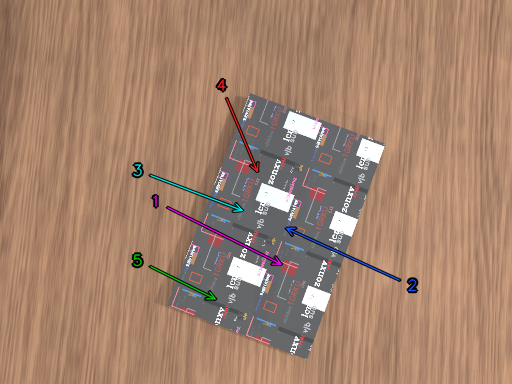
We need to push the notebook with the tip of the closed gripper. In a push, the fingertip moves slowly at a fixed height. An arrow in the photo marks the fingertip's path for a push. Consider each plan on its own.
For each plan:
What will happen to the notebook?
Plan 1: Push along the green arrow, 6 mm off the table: It slides, and turns counterclockwise by about 15° (seen from above).
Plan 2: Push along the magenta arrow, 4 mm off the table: It slides, and turns counterclockwise by about 30° (seen from above).
